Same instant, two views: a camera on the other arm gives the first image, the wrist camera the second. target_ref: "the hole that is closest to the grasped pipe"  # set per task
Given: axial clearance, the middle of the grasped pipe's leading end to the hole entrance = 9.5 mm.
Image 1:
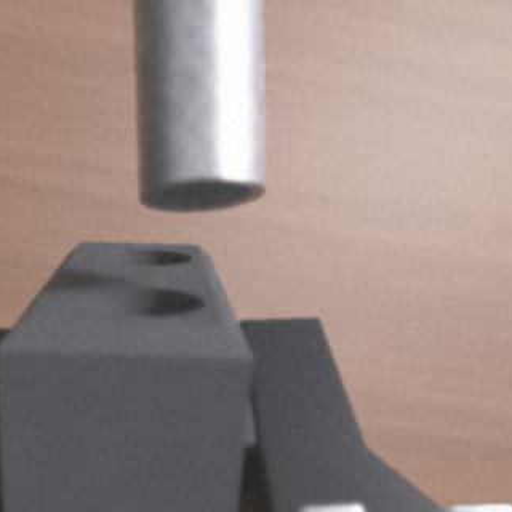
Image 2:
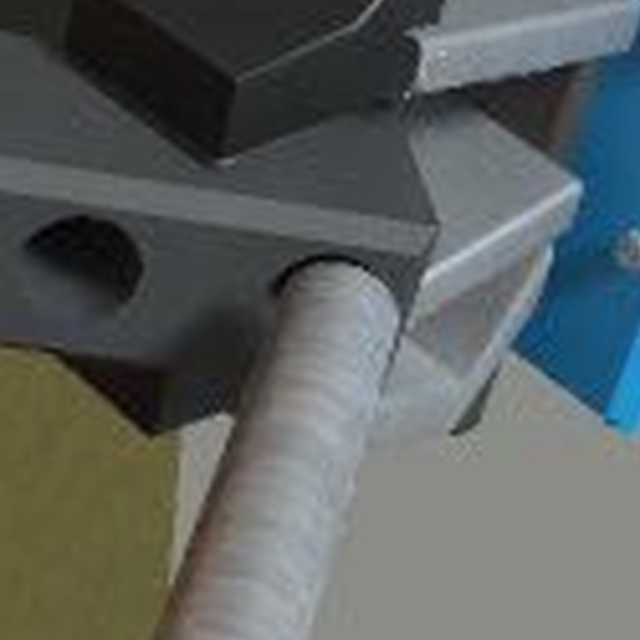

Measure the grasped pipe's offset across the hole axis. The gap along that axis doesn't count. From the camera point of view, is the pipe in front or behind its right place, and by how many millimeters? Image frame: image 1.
Behind, 1.8 mm

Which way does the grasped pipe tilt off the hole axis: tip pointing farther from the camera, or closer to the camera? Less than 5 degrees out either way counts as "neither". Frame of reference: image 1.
closer

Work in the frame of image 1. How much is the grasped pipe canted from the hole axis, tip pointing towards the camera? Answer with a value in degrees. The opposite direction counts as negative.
20

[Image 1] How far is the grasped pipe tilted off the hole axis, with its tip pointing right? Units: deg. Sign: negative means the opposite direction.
5

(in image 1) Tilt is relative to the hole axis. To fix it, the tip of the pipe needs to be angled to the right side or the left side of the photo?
It needs to be angled to the left side.
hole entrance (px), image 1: (140,300)
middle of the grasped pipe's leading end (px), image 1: (201,196)
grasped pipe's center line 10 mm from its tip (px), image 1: (198,85)
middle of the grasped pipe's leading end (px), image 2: (338,314)
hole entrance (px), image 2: (323,305)
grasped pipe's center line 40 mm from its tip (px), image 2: (248,586)
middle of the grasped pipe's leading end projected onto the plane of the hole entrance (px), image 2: (321,259)
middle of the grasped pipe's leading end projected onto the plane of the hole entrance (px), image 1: (194,298)
